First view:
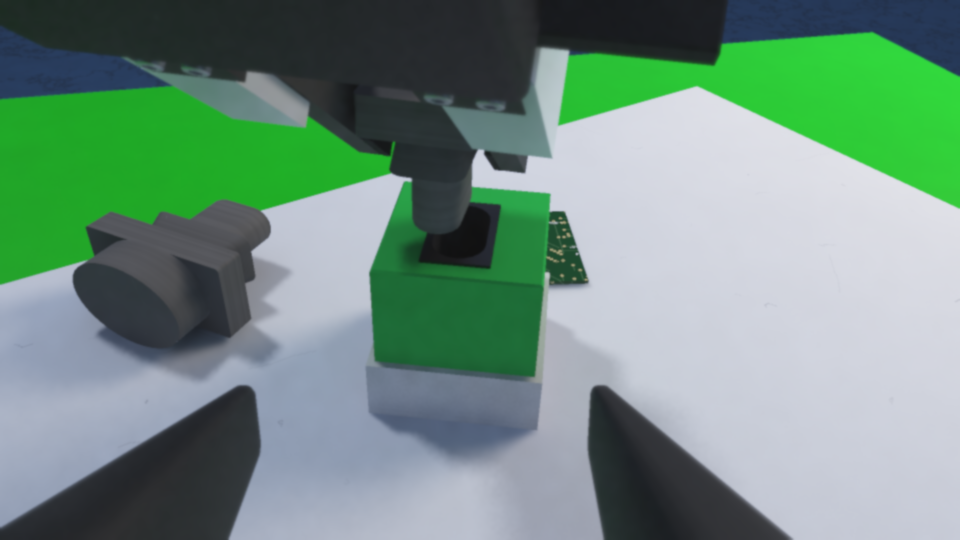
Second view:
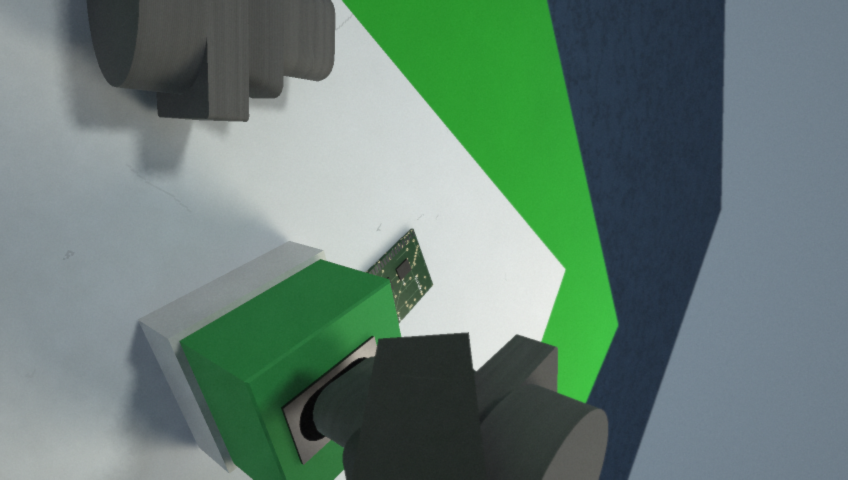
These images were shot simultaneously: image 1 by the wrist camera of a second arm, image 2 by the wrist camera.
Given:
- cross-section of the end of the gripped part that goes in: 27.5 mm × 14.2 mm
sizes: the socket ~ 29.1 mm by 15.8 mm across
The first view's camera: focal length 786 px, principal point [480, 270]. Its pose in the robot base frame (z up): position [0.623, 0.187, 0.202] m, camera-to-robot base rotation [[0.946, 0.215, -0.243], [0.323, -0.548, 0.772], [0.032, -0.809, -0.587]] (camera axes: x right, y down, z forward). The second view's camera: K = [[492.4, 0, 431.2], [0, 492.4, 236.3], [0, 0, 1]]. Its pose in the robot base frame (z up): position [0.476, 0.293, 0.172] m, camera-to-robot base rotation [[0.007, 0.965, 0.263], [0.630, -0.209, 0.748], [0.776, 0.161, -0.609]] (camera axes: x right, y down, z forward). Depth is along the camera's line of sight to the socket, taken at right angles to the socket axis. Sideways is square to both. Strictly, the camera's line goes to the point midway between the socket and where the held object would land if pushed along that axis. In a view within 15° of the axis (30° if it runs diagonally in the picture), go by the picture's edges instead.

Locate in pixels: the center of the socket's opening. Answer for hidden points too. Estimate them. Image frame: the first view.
[462, 230]

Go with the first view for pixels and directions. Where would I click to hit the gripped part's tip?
[442, 209]

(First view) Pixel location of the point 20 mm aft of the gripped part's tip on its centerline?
[443, 148]

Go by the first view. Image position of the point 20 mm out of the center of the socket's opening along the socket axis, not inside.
[463, 171]

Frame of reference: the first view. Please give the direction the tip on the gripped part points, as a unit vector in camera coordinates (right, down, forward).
[-0.03, 0.81, 0.59]

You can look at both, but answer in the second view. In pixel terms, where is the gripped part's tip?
[351, 391]

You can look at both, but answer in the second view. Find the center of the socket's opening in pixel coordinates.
[340, 397]

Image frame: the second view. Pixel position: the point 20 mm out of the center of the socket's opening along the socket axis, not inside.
[391, 425]

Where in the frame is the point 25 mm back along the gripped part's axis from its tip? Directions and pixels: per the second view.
[421, 428]

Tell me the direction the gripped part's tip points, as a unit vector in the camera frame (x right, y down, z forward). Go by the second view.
[-0.78, -0.16, 0.61]

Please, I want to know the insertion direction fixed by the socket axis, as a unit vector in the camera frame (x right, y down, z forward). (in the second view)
[-0.78, -0.16, 0.61]

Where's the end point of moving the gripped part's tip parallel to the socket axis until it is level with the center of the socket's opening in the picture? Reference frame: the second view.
[334, 383]

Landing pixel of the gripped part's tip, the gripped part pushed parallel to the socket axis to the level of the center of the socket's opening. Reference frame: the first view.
[442, 229]

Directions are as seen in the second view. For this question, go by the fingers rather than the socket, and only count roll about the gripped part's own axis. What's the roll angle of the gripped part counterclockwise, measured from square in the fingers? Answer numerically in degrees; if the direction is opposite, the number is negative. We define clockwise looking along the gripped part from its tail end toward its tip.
0

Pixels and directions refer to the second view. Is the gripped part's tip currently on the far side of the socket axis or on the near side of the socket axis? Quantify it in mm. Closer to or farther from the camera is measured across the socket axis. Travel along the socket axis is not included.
5.2 mm to the near side

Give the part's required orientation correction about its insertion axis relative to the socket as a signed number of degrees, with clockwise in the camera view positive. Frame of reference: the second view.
-5°

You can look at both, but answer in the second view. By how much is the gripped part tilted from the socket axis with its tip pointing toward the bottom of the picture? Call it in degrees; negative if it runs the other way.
0
